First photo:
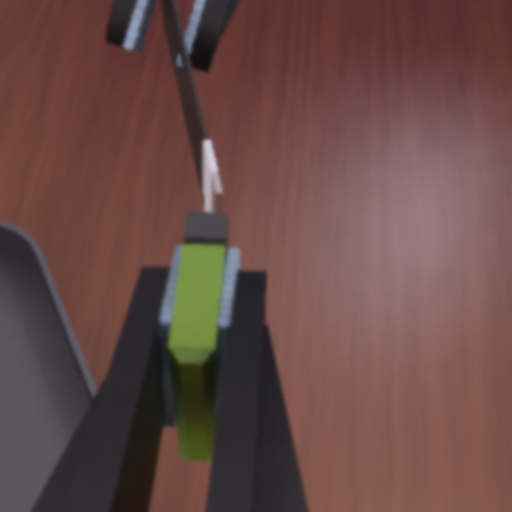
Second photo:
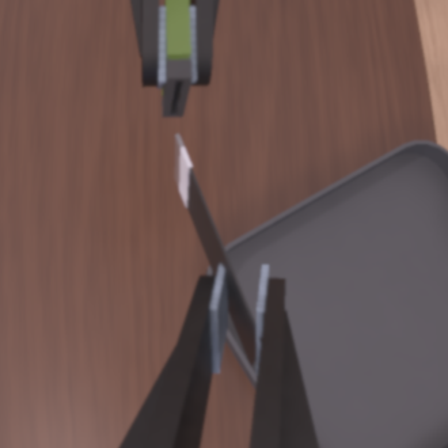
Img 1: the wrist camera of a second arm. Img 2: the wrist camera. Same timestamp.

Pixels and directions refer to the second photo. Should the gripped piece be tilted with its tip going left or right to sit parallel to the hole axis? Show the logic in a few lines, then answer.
Tip at [176, 157]
50 mm back along its center line: [247, 332]
If it were straight, that would be at [188, 349]
The difference has a component of 57.9 px right
At about 4.08 px/mm, that's 57.9 / 4.08 = 14.2 mm
Its tail end leans asin(14.2 / 50) = 16° that way, so its tip points left
Final answer: right
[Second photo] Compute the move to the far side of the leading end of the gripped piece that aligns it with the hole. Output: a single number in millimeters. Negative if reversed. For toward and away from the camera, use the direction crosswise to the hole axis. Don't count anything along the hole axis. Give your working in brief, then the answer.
The second photo: tip at [176, 157], hole at [176, 99]
The first photo: tip at [218, 228], hole at [209, 275]
Let g be the gap along the axis, d the offset away from the second photo's camera, and s the offset to the right in the second photo
s ≈ -0.5 mm
In the second photo it looks 15.3 mm out along the axis: 0.93 g + 0.37 d = 15.3
In the first photo it looks 7.9 mm out along the axis: 0.76 g - 0.65 d - 0.01 s = 7.9
Solving: g = 14.5 mm, d = 4.8 mm
Final answer: -4.8
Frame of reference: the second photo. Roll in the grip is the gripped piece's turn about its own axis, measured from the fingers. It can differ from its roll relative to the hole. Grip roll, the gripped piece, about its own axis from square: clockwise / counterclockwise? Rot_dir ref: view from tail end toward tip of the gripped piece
clockwise
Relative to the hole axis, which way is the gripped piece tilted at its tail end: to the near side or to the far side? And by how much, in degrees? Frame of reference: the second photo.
13° to the near side
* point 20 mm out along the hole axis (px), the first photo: [219, 184]
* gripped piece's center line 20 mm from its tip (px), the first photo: [196, 131]
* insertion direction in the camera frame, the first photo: [-0.07, 0.76, -0.65]
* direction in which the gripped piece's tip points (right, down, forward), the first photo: [0.20, 0.88, -0.43]
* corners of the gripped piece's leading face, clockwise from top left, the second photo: [175, 134], [179, 133], [178, 177], [174, 178]
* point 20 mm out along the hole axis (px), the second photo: [179, 172]
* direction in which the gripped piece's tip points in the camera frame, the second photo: [-0.38, -0.89, 0.26]
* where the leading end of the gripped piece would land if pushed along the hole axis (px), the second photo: [174, 105]
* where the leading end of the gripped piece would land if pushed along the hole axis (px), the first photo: [211, 295]
